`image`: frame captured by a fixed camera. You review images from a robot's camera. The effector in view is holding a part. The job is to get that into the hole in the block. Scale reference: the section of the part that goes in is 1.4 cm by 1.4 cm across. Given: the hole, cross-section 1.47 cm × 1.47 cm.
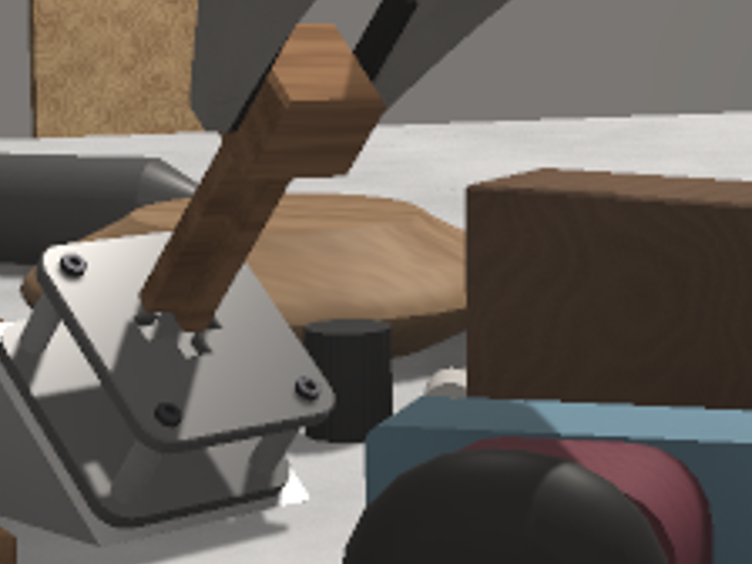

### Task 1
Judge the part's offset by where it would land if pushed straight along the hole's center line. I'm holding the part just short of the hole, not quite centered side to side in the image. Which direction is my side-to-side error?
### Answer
Leftward.

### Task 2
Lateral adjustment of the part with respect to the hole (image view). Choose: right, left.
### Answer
Right

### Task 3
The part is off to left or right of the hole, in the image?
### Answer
Left

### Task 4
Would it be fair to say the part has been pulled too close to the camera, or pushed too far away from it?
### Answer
pushed

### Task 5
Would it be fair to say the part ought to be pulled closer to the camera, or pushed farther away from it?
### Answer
pulled
